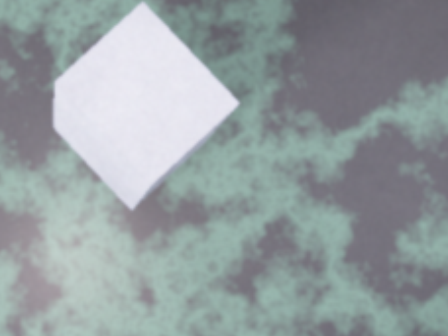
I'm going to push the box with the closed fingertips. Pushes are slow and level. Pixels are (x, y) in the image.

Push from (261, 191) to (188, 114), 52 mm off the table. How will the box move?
It slides, and turns counterclockwise by about 20° (seen from above).
